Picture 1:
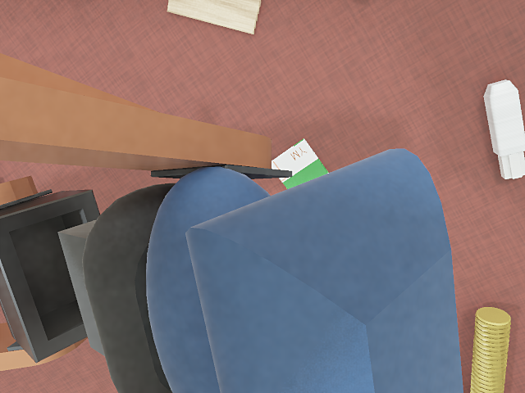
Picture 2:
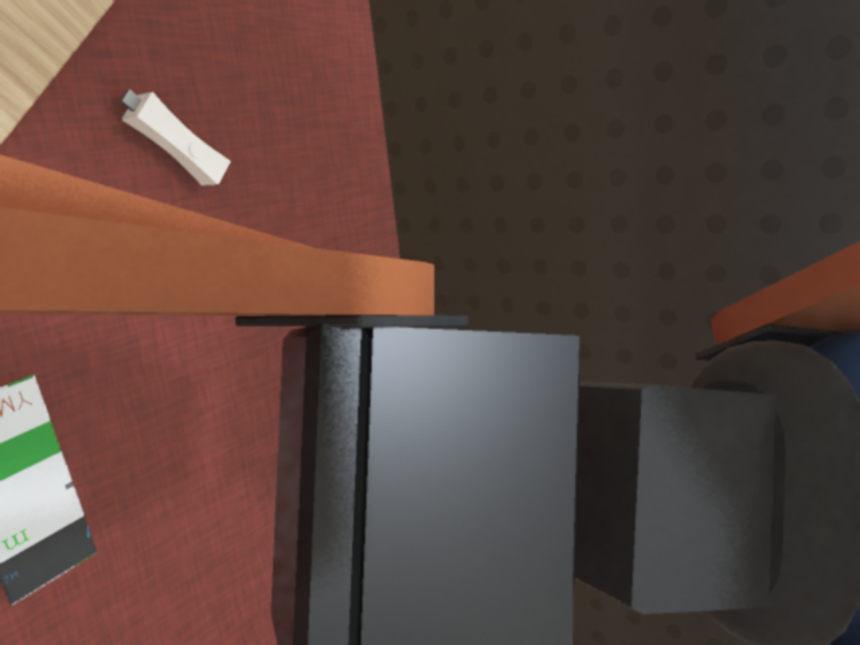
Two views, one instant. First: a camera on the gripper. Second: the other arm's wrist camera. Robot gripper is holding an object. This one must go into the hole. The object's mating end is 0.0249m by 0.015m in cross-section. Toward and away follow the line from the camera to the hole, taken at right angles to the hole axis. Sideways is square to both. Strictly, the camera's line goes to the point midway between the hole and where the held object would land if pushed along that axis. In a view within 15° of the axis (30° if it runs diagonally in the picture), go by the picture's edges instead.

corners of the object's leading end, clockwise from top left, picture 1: [58, 233], [124, 212], [148, 311], [88, 341]
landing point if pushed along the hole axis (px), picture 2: [508, 488]
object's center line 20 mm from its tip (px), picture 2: [731, 489]
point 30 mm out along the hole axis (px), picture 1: [119, 295]
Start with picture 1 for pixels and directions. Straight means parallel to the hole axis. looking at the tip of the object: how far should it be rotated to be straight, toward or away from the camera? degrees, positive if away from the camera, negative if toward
+4°
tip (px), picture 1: [107, 275]
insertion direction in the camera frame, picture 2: [-0.95, -0.05, -0.29]
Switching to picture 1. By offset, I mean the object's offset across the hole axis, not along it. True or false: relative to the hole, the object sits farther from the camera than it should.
True
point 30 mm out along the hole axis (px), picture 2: [753, 482]
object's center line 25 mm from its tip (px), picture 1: [172, 298]
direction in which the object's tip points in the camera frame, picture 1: [-0.70, -0.03, 0.71]
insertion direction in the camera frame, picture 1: [-0.66, 0.01, 0.75]
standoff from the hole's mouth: 12 mm
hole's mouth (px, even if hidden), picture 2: [525, 487]
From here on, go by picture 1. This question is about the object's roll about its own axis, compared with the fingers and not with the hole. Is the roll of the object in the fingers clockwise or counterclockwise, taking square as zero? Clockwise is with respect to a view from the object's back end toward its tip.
counterclockwise
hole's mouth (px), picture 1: [65, 272]
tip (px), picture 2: [599, 486]
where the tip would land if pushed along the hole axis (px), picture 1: [87, 268]
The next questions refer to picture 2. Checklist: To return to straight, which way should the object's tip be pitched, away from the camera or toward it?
The tip should be pitched 4° away from the camera.
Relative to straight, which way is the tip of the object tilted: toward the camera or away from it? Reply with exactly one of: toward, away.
toward
